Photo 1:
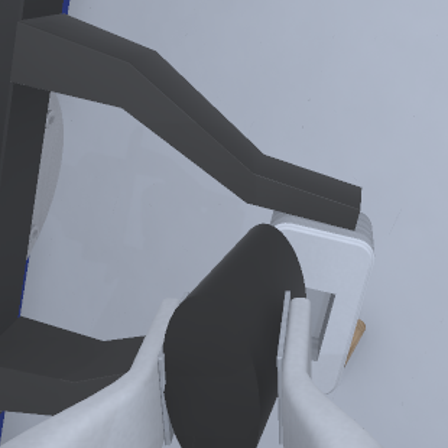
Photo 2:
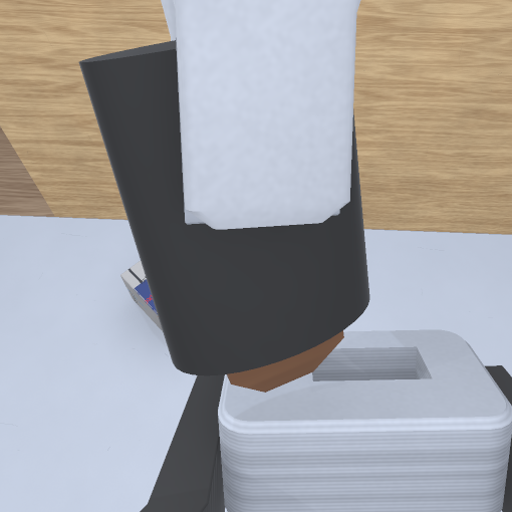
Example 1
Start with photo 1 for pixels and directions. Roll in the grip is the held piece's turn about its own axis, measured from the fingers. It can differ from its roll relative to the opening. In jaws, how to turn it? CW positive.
+7.6°
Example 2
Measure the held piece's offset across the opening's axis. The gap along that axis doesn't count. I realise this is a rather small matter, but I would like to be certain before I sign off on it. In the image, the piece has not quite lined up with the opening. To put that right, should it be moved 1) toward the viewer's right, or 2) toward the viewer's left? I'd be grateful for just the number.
1
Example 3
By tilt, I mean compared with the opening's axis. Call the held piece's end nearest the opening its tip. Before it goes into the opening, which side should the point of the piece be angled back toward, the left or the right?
It should be angled back toward the left.
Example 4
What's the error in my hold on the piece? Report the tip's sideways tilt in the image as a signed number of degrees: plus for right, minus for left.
7.9°
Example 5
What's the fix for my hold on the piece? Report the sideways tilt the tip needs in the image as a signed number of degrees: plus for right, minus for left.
-7.9°
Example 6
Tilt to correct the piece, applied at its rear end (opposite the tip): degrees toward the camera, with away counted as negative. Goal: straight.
-7.8°
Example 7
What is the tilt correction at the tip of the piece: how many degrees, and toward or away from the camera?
7.8° toward the camera
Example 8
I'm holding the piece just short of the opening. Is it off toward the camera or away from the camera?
It's off toward the camera.
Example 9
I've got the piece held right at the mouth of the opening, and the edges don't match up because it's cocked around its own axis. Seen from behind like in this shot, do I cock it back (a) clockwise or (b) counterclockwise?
a
